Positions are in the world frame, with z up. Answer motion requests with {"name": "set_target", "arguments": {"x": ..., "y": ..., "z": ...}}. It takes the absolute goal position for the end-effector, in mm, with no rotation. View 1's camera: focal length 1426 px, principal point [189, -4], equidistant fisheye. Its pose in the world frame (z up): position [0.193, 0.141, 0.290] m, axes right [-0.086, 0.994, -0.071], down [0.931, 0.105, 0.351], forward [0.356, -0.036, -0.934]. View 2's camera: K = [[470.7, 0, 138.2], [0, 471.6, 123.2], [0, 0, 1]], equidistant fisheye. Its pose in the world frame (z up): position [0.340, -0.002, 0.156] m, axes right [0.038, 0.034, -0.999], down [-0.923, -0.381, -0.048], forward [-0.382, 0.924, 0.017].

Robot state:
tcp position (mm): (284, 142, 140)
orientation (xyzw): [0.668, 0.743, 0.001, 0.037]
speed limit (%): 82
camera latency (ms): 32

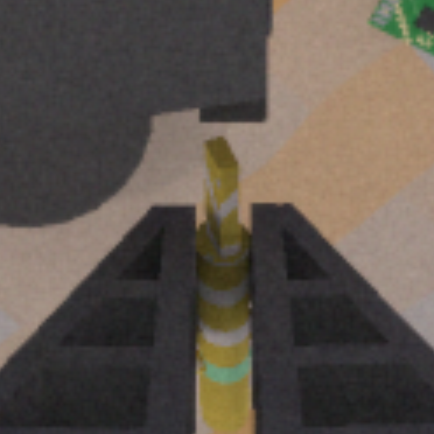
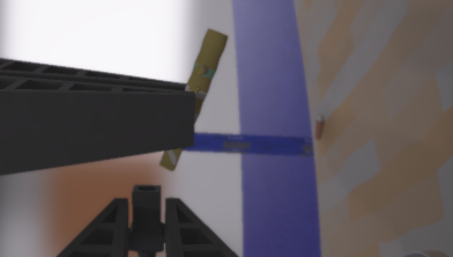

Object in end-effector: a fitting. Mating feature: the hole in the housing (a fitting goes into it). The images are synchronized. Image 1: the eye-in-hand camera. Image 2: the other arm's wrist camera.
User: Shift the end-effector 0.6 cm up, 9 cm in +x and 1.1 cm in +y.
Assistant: {"name": "set_target", "arguments": {"x": 374, "y": 153, "z": 146}}
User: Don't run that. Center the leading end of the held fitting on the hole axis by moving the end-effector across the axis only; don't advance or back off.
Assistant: {"name": "set_target", "arguments": {"x": 283, "y": 144, "z": 147}}
